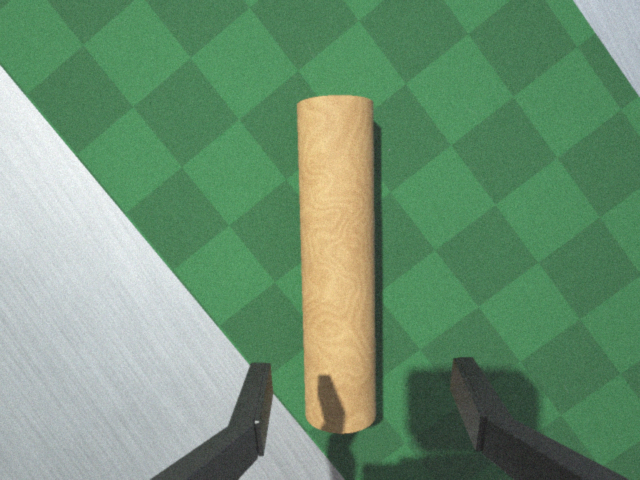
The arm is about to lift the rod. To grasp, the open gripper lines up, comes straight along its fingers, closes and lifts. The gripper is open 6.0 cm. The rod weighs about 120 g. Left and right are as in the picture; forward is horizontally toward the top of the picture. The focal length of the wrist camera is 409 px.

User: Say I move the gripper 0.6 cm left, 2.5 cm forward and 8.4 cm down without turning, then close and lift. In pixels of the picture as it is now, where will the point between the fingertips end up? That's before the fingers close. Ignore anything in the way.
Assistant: [336, 261]

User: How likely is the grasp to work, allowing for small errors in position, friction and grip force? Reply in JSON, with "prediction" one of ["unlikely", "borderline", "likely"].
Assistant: {"prediction": "likely"}

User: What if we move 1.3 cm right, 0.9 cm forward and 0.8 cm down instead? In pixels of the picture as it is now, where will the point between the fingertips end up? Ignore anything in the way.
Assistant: [395, 341]

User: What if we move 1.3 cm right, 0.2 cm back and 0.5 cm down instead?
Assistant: [397, 376]
